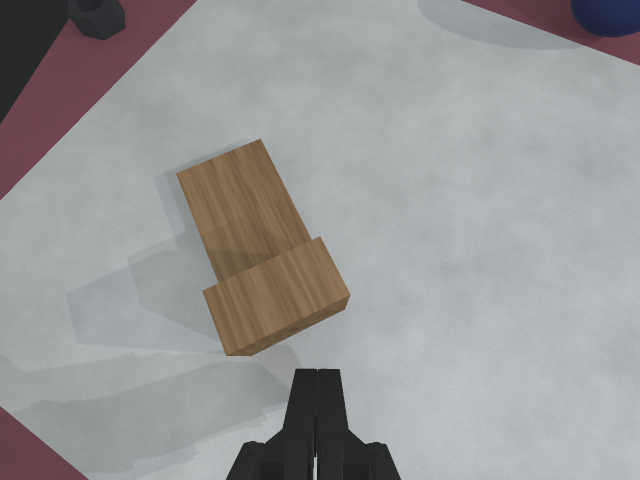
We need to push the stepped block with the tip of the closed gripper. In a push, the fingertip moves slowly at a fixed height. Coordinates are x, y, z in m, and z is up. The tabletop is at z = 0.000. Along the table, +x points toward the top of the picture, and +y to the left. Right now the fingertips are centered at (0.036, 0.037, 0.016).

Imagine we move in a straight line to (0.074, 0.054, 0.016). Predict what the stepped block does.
It slides along with almost no turn.
